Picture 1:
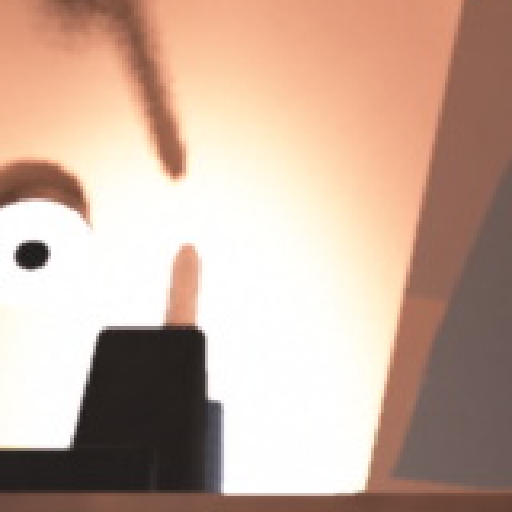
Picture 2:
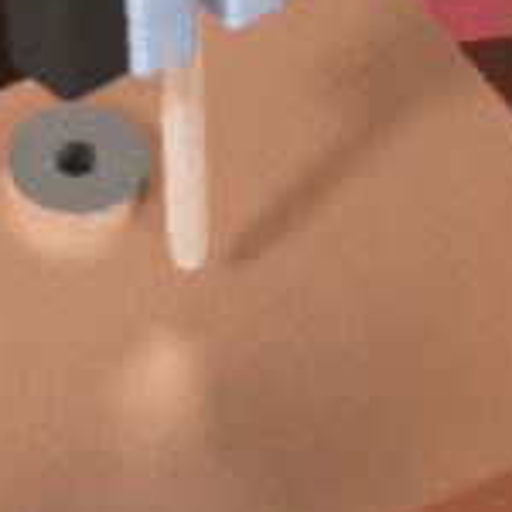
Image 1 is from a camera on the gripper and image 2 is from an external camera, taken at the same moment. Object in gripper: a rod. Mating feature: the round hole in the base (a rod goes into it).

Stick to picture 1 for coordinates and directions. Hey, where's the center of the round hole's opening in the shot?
(32, 255)

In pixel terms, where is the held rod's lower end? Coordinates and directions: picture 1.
(188, 250)

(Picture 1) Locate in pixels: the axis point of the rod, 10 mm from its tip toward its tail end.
(182, 303)

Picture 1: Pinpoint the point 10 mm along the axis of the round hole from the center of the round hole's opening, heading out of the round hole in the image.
(27, 309)

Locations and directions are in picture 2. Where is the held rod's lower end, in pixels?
(189, 260)

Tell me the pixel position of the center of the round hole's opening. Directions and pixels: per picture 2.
(76, 158)

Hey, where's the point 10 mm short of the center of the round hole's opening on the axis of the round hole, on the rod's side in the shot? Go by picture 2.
(79, 98)

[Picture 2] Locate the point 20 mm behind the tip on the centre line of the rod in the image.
(183, 115)

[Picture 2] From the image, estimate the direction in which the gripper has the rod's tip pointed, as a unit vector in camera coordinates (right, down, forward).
[0.11, 0.63, 0.77]

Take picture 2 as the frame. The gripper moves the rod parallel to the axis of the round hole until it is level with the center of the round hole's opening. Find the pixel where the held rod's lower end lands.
(187, 276)

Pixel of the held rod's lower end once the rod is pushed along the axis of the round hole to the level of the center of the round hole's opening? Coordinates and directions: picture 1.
(185, 236)

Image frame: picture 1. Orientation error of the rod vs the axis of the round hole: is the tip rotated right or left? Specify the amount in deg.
right, 11 deg

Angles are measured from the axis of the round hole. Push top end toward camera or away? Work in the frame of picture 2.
toward
